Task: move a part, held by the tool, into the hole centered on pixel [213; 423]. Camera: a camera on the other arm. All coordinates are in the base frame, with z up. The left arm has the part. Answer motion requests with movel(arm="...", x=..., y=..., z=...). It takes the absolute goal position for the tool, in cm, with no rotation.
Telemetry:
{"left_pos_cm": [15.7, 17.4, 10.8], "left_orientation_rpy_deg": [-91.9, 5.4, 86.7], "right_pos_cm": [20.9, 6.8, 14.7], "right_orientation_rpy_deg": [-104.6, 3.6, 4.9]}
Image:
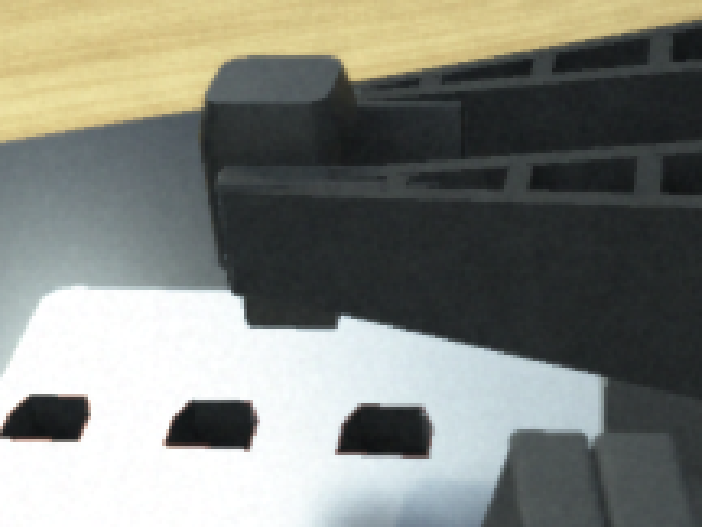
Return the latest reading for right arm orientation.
[-104.6, 3.6, 4.9]
